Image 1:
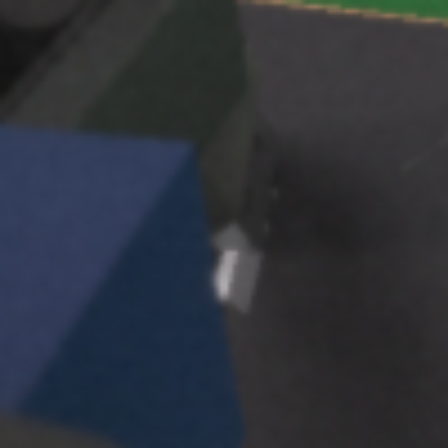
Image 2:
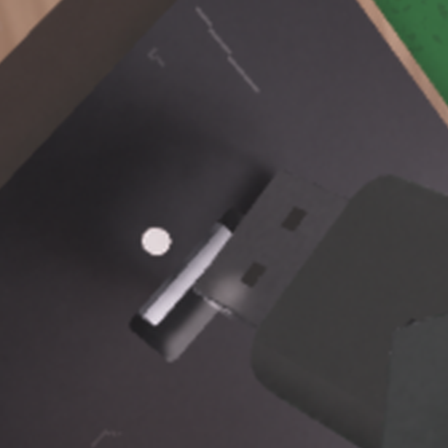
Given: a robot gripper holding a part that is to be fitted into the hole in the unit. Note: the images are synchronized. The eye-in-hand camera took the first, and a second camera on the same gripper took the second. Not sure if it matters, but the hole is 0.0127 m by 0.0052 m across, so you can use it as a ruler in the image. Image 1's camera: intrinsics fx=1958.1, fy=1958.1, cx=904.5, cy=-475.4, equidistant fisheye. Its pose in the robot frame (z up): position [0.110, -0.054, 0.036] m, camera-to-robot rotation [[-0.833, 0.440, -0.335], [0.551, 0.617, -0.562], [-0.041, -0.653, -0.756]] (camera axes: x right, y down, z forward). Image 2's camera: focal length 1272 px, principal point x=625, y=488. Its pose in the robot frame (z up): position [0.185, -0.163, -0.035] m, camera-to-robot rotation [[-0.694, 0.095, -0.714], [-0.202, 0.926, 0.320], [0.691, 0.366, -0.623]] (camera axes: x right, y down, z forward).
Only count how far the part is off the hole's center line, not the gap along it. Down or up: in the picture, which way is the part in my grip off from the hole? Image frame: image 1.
up
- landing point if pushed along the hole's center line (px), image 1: x=252, y=197
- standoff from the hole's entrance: 1 mm
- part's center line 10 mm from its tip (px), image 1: x=215, y=149
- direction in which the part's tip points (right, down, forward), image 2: [-0.71, -0.38, 0.59]
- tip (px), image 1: x=248, y=192
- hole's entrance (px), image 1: x=237, y=247
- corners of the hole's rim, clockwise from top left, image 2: x=232, y=204, x=273, y=247, x=171, y=364, x=125, y=325
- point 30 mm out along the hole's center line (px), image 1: x=114, y=113
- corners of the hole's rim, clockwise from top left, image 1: x=227, y=180, x=278, y=188, x=247, y=315, x=195, y=306

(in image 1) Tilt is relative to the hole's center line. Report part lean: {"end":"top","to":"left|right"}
{"end":"top","to":"right"}
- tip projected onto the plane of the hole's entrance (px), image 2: x=245, y=239
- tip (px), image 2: x=253, y=243
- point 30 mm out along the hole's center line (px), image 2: x=424, y=407
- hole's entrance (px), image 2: x=202, y=285

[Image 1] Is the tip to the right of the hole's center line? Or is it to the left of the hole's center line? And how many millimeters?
1 mm right
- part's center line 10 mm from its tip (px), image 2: x=324, y=279

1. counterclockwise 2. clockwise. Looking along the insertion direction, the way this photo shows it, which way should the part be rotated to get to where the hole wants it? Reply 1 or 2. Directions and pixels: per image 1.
2
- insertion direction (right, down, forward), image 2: [-0.69, -0.37, 0.62]

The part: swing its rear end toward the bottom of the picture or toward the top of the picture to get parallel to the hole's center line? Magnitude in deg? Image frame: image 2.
0 degrees
